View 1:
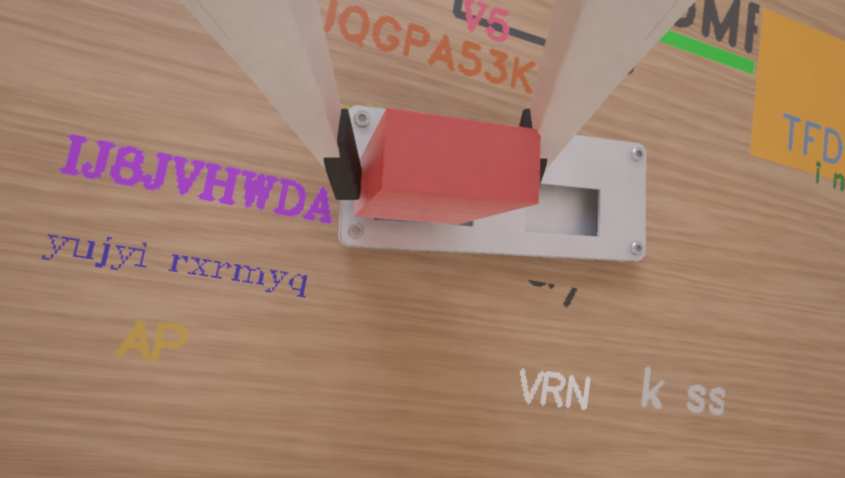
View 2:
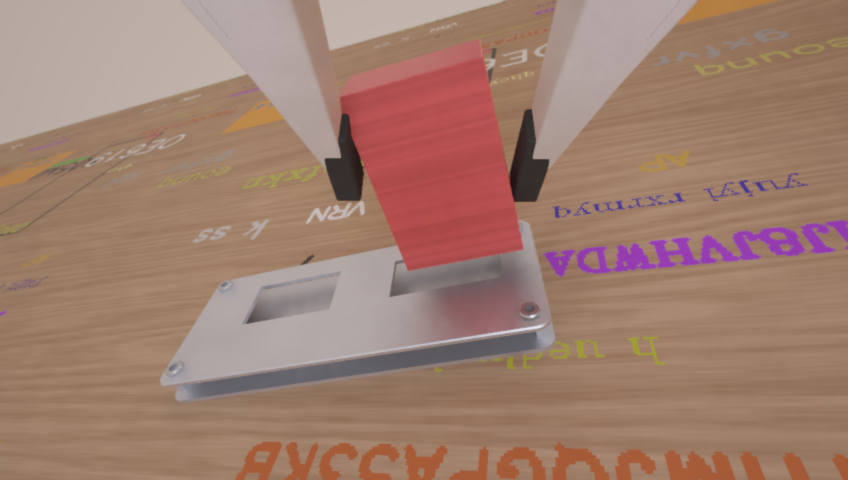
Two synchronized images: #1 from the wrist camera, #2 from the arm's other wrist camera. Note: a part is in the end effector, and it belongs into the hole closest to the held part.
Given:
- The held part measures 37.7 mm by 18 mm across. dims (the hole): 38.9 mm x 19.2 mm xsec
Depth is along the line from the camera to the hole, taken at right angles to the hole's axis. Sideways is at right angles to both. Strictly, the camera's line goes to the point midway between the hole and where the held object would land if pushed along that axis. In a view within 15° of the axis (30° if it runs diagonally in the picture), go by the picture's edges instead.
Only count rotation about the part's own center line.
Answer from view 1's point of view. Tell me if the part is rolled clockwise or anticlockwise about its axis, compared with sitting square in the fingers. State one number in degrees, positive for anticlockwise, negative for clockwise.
-3
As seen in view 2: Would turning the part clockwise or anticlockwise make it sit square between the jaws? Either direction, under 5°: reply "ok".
ok
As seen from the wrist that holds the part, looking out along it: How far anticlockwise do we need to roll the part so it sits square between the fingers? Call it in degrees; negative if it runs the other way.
3
